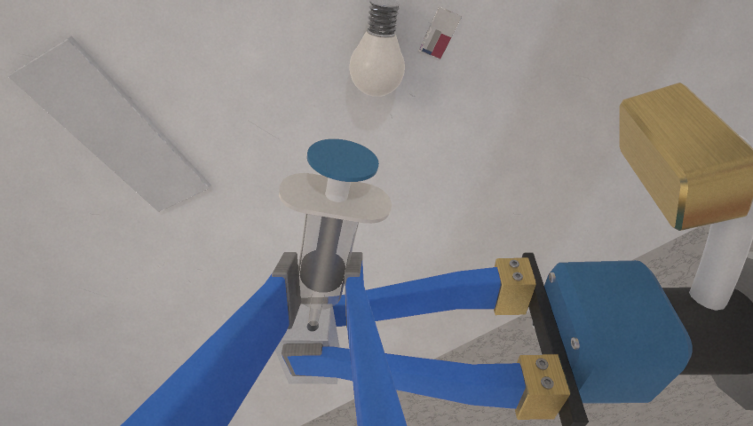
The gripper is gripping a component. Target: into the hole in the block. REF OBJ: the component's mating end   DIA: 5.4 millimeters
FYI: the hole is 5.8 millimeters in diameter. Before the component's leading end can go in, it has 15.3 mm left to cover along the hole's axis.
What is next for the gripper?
Swing the component's back end 15° left and 2° towards the camera, pivoting on its leading end. Move the component 0.0006 m left and 0.0073 m away from the camera. Then guide it straight in.
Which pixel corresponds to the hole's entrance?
[312, 326]
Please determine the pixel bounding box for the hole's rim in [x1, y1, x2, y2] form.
[306, 320, 319, 331]
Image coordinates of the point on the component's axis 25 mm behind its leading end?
[320, 283]
